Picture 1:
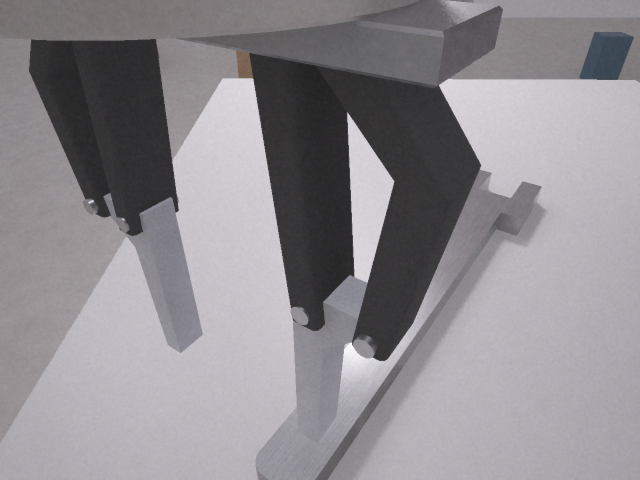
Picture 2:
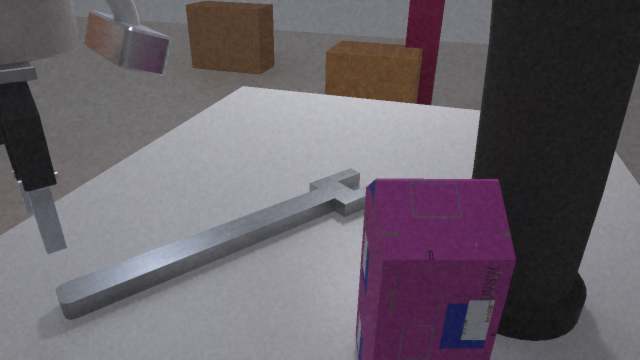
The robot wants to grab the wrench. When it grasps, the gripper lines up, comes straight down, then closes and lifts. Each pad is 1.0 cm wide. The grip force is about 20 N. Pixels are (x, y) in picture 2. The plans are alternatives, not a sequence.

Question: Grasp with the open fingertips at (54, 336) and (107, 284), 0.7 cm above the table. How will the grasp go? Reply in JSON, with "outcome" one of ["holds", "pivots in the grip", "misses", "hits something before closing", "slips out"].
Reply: {"outcome": "hits something before closing"}

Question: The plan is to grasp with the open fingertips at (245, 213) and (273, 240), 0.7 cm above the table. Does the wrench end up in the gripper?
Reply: Yes.

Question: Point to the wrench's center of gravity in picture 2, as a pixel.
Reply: (259, 225)
